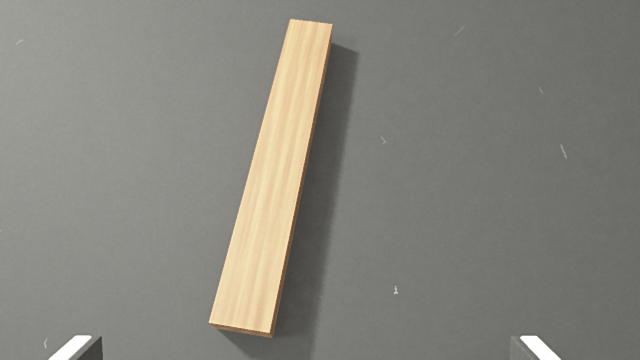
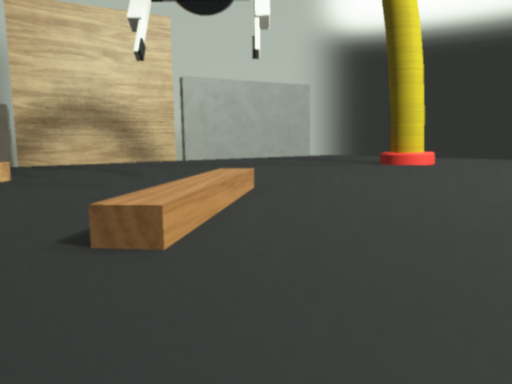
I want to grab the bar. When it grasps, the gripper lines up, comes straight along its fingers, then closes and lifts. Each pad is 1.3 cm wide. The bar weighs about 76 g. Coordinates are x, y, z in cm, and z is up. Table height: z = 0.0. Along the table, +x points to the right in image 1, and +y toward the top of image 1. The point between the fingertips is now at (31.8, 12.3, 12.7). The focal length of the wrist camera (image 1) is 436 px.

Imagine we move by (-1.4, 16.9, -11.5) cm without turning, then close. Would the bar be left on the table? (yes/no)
no

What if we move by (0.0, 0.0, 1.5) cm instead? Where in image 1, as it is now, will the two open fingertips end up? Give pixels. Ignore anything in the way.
(76, 351) and (532, 351)

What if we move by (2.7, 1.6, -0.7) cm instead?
(218, 302) and (581, 302)

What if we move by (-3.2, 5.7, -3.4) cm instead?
(93, 212) and (364, 212)
